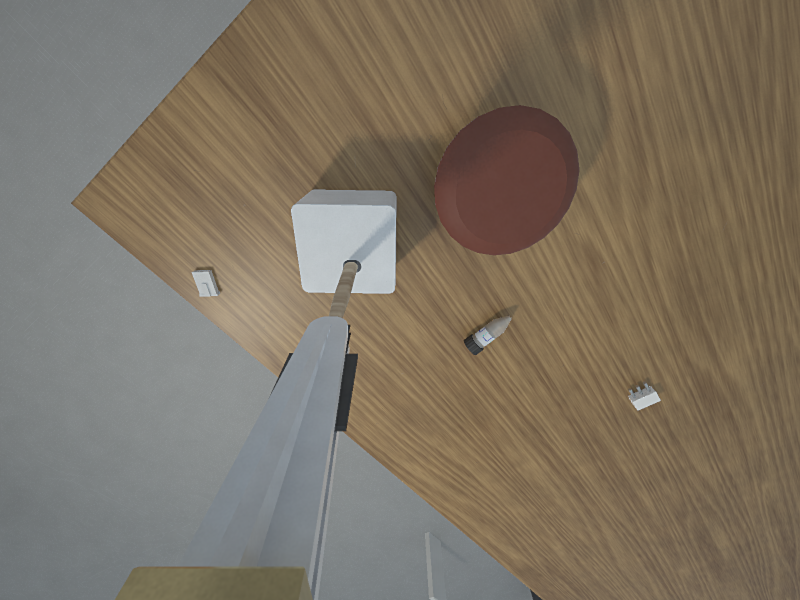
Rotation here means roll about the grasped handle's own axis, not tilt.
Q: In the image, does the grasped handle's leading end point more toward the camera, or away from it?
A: Away
